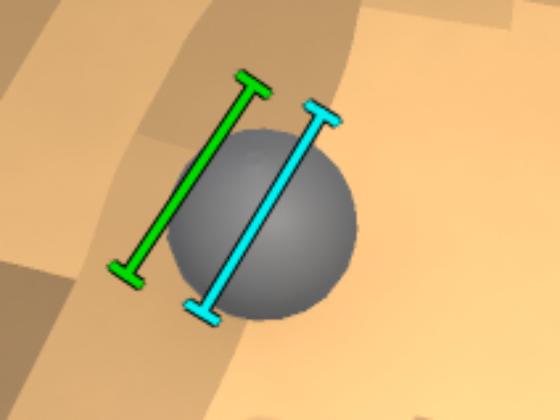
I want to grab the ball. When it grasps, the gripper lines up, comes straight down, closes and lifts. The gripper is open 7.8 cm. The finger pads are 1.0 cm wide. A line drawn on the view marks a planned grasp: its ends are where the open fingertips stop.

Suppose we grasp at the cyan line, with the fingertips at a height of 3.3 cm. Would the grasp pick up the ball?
Yes.
